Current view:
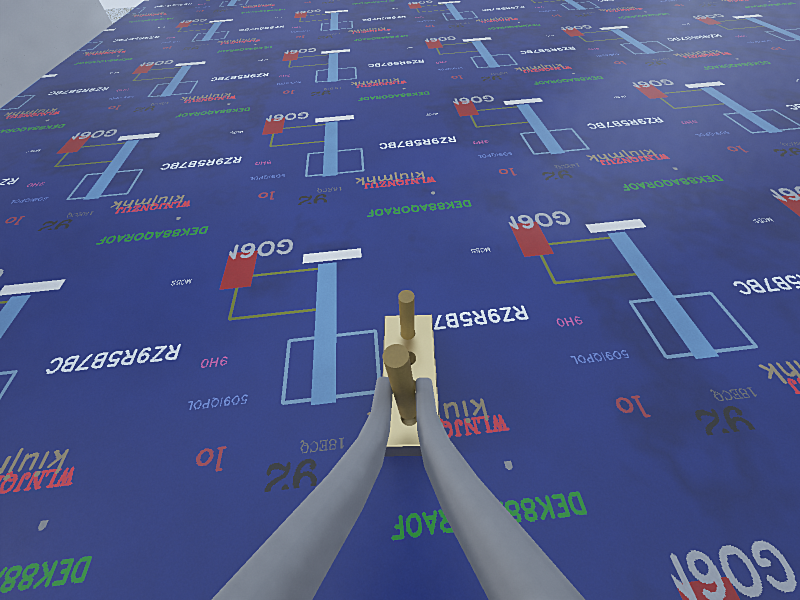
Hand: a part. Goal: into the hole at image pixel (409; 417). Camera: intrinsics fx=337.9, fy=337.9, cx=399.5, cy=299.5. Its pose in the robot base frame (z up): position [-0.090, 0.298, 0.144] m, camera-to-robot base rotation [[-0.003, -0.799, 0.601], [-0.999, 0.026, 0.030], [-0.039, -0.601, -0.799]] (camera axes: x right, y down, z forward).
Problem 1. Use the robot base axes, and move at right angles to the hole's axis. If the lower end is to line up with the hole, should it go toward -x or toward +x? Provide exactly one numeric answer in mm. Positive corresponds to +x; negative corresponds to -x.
5
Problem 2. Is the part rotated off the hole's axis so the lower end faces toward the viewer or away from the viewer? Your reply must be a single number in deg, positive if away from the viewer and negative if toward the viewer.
0
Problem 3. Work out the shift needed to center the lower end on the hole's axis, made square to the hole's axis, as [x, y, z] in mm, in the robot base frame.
[4.5, -0.1, 0.0]
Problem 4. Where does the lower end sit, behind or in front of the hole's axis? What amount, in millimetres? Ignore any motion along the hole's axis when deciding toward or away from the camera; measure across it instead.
5 mm in front
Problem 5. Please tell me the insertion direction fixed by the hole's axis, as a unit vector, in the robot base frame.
[0.00, 0.00, -1.00]
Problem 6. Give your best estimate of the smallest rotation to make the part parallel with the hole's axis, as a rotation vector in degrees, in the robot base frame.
[3, 0, 0]
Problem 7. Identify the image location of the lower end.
[408, 409]
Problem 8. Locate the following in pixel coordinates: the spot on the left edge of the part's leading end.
[398, 410]
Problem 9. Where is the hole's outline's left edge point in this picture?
[400, 417]
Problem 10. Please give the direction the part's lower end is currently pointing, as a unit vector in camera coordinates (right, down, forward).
[0.10, 0.60, 0.80]
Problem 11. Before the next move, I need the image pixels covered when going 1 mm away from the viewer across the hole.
2.7
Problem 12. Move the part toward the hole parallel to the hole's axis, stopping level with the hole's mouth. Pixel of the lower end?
[409, 429]
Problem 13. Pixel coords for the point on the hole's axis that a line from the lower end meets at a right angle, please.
[408, 396]
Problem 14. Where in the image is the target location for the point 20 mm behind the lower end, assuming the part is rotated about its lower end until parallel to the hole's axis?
[406, 384]
